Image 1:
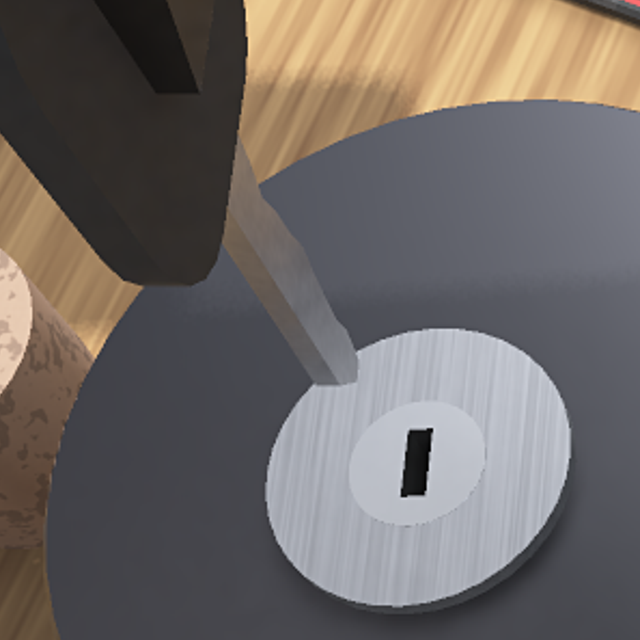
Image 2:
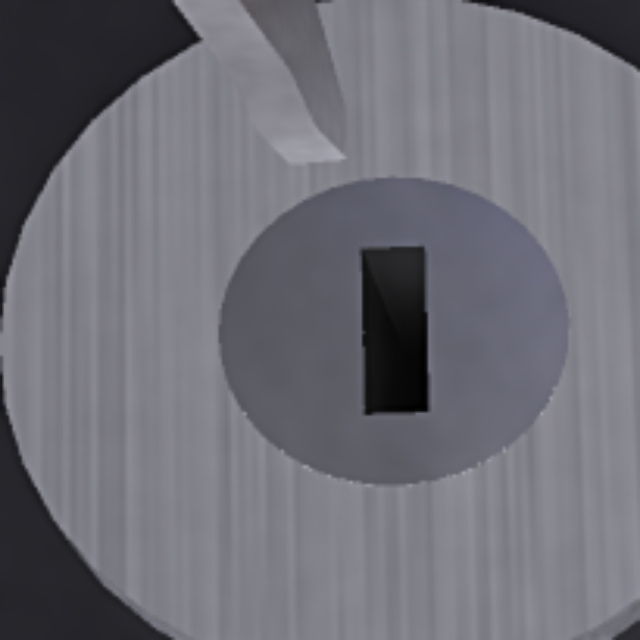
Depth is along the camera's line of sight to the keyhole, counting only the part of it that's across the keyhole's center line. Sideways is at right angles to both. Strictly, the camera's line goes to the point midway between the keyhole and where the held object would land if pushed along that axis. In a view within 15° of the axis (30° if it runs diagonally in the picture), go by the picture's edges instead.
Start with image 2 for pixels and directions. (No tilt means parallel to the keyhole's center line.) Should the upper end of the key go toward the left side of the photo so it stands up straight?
No

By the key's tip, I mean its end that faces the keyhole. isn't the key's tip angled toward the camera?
yes
